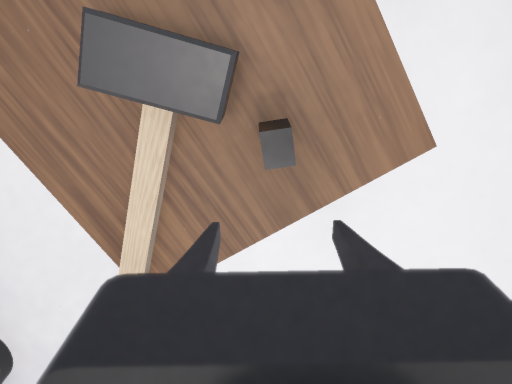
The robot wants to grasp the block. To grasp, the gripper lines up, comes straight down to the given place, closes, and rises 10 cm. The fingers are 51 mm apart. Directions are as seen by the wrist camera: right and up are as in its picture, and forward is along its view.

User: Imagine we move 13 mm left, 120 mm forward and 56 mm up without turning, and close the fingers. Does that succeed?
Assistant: No.

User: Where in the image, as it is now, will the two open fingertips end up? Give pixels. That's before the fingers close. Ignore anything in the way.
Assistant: (219, 144) and (282, 142)

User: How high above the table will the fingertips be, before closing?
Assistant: 5 mm
